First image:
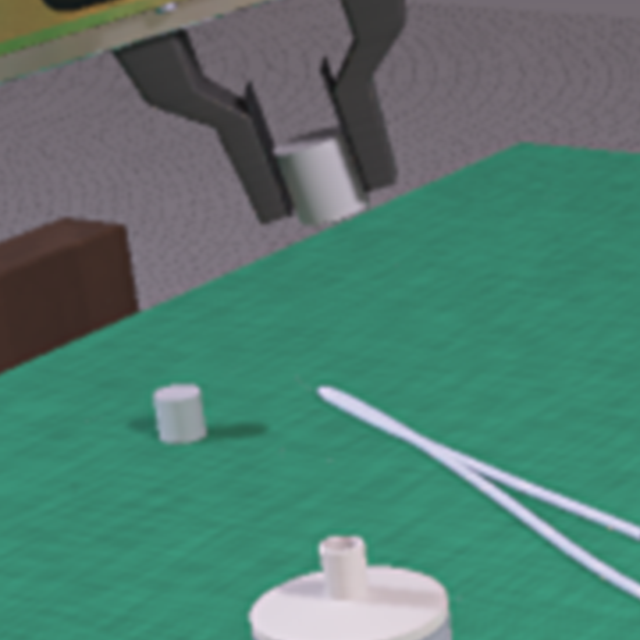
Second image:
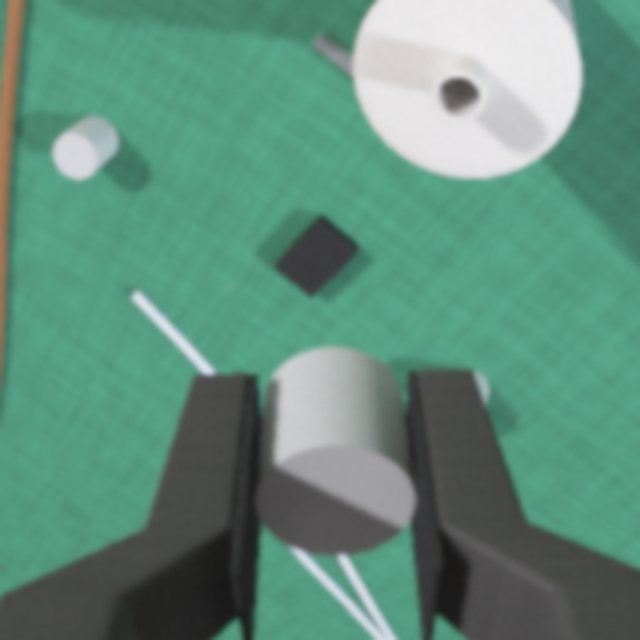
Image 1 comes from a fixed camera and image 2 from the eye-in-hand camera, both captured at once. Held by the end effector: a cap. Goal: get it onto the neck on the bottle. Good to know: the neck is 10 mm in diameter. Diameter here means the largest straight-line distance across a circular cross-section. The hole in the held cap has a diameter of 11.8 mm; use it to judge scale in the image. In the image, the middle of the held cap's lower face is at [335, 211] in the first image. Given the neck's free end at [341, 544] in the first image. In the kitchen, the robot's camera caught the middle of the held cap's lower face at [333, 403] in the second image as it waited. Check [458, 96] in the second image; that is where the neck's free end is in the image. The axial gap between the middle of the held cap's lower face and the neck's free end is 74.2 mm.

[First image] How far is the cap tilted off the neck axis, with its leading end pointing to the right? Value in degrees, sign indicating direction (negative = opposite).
13
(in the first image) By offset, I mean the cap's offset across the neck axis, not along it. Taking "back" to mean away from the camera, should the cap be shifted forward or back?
forward
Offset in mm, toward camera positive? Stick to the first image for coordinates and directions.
-15 mm
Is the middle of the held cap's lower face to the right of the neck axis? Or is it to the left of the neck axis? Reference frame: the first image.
right
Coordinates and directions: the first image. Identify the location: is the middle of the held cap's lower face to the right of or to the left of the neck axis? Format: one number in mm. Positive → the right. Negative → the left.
8
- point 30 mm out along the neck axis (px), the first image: [326, 422]
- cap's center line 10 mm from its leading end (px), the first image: [320, 169]
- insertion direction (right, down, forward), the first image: [0.03, 0.89, 0.46]
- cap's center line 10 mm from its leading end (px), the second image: [334, 459]
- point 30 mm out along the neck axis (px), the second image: [440, 152]
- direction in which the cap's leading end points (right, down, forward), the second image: [-0.01, -0.66, 0.75]
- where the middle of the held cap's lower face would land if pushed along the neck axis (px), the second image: [420, 169]
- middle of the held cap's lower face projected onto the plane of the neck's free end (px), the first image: [371, 517]
